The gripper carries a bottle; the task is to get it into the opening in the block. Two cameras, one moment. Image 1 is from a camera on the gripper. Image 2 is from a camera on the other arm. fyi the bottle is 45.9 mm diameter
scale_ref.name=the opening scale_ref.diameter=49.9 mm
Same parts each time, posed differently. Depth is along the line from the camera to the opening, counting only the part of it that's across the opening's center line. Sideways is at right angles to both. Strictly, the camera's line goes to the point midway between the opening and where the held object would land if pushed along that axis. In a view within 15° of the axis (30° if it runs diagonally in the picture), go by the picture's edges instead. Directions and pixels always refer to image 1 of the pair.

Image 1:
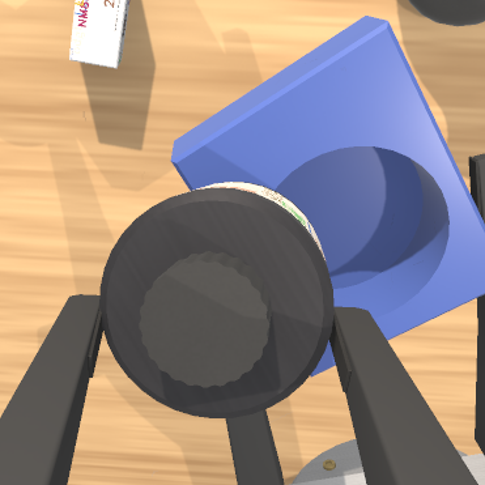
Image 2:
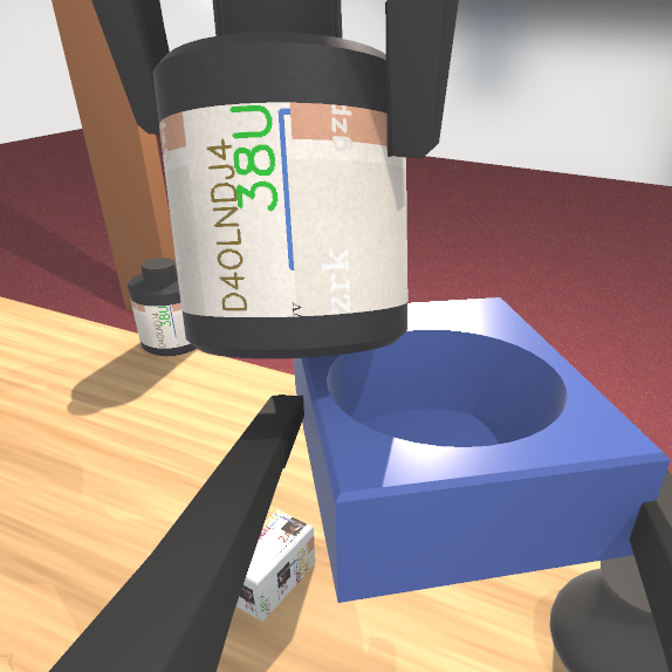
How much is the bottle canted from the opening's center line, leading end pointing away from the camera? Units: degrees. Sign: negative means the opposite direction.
16
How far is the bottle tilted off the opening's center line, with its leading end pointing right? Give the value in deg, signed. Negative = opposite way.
2
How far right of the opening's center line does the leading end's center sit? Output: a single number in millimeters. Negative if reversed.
-30.9
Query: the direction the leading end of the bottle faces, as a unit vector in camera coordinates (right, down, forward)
[0.23, -0.22, 0.95]

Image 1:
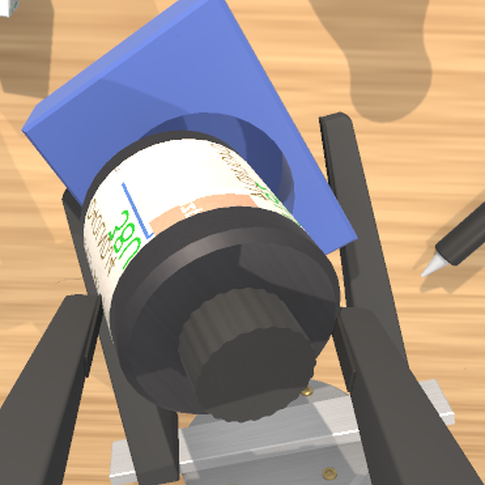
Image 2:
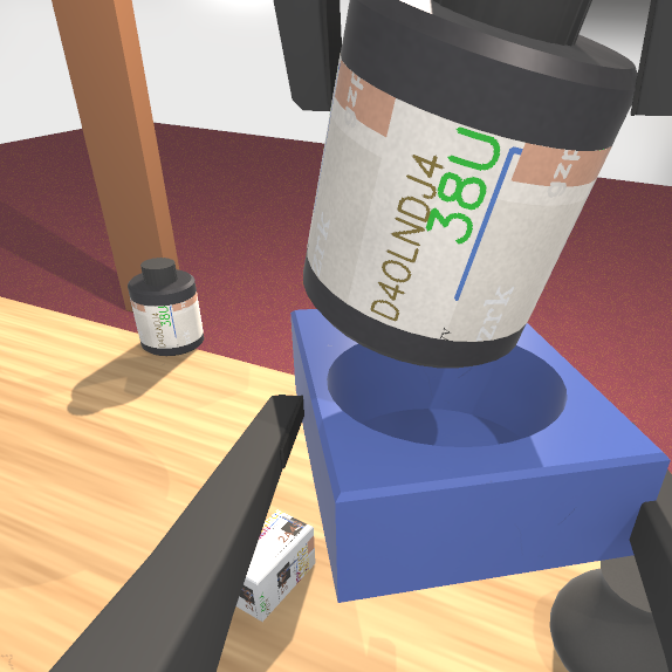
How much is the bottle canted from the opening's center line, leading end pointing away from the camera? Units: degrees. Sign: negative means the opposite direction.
-5
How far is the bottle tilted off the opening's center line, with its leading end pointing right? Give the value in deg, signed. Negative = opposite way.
-15
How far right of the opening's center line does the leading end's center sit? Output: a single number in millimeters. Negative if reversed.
-9.1
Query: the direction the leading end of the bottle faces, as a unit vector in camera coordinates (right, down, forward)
[-0.22, -0.59, 0.78]
